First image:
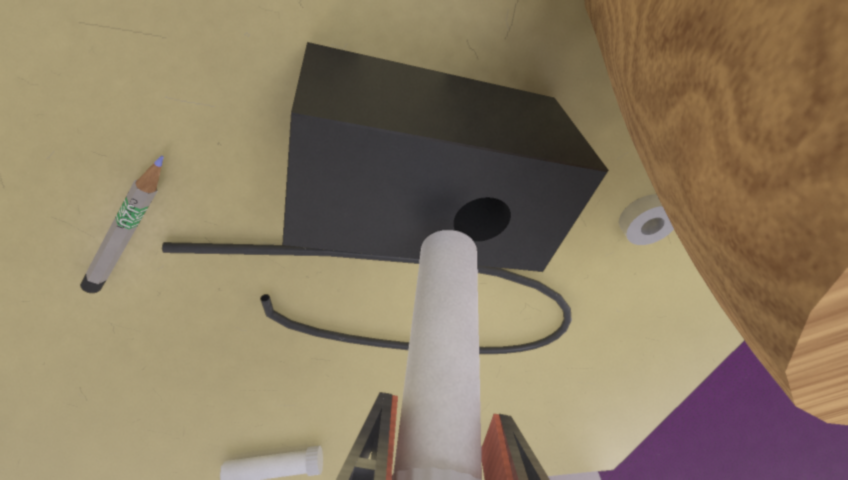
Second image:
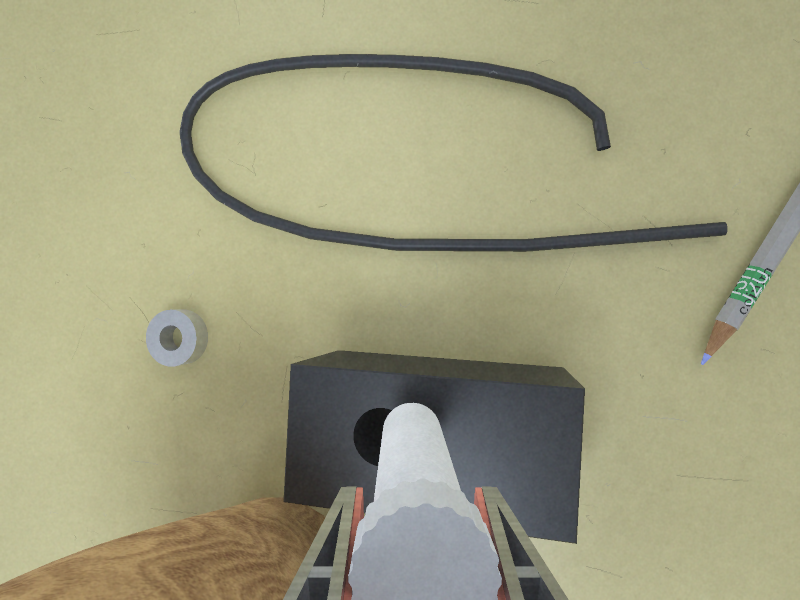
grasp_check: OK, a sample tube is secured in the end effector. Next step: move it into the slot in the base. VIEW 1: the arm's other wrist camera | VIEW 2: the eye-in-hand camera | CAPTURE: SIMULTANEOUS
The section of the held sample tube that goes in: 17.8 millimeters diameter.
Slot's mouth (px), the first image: (482, 220)
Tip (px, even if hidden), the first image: (448, 249)
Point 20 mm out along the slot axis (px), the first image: (496, 263)
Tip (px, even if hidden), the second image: (411, 430)
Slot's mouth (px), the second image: (381, 437)
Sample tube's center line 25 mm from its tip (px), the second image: (414, 456)
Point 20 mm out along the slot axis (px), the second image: (365, 455)
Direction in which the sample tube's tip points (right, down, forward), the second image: [0.00, 0.00, 1.00]
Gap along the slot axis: 9.9 mm
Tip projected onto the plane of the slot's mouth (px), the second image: (416, 423)
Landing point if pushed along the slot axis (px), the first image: (444, 229)
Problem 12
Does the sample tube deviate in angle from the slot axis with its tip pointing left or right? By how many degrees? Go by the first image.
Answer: Right, 9.9 deg
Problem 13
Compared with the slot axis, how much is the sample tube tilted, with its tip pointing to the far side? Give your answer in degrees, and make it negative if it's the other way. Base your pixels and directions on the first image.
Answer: 5.7
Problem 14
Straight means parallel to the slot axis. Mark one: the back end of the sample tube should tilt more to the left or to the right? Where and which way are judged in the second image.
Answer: left
